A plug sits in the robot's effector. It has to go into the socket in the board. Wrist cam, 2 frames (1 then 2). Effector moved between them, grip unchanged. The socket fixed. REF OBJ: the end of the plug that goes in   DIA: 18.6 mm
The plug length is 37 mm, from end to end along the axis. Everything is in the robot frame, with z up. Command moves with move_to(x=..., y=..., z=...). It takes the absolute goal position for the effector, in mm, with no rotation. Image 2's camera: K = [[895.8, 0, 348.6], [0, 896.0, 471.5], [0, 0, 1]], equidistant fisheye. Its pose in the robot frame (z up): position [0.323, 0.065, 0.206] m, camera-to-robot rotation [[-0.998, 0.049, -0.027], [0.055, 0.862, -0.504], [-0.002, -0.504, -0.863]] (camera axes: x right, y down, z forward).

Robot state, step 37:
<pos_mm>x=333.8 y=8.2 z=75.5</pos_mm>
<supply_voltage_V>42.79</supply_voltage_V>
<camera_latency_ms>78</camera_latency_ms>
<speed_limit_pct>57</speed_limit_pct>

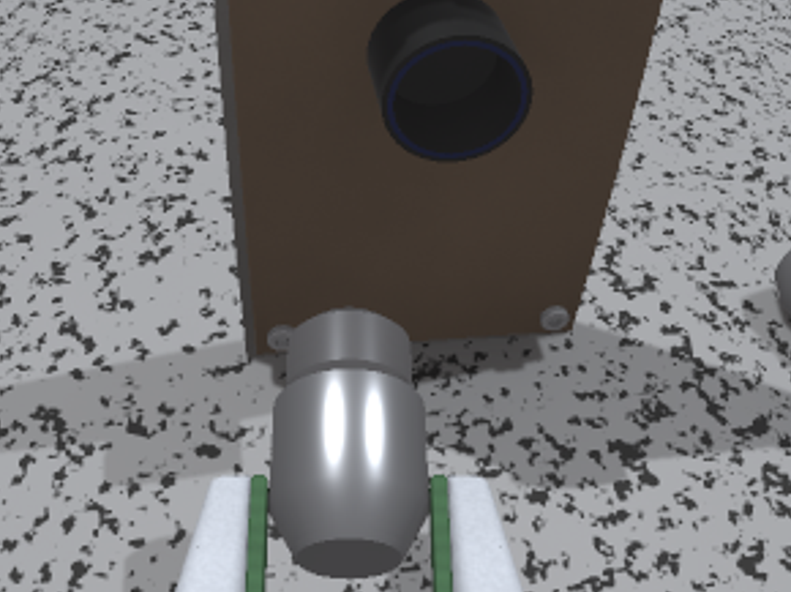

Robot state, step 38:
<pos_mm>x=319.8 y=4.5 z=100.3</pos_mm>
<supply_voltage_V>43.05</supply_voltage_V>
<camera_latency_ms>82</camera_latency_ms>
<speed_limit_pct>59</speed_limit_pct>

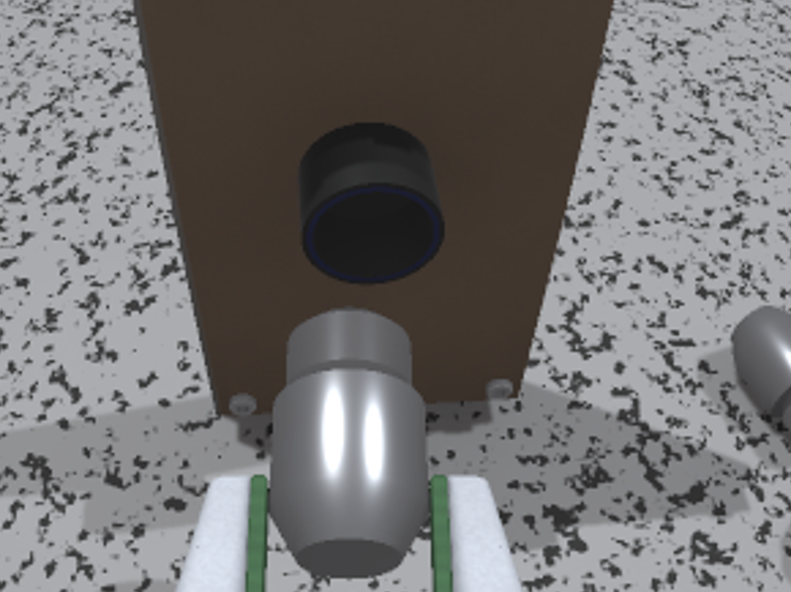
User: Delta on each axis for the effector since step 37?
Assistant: x=-14.0 y=-3.7 z=24.8

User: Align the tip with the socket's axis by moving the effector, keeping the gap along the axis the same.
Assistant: move_to(x=314.9, y=4.4, z=106.8)

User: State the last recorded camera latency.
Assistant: 82 ms

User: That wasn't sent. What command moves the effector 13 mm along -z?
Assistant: move_to(x=319.8, y=4.5, z=87.3)
